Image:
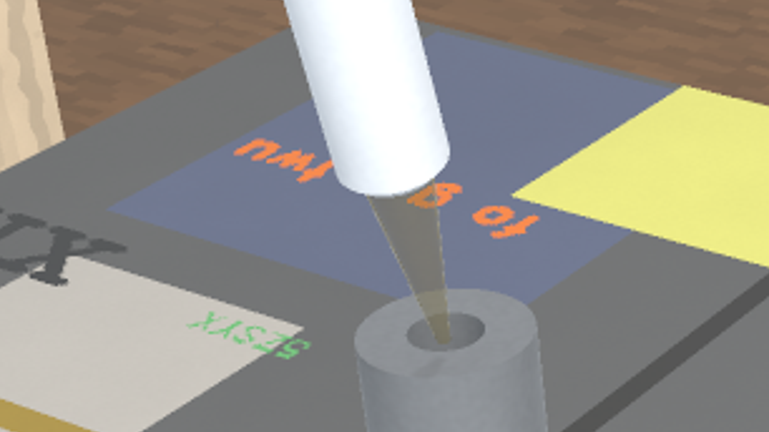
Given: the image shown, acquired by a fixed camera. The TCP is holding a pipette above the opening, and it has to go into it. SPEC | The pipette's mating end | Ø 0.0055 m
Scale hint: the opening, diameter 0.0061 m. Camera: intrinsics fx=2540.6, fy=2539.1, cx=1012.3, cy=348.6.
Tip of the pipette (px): [443, 339]
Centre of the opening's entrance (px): [446, 331]
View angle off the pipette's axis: 50.7 deg
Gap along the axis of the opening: 1.3 mm
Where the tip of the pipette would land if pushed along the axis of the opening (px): [445, 354]
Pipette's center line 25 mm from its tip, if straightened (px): [406, 41]
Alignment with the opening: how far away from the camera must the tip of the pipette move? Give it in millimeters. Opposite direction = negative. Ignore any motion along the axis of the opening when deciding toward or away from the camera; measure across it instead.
3.5
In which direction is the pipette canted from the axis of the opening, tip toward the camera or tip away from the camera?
Away
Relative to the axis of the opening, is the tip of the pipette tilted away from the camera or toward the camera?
Away
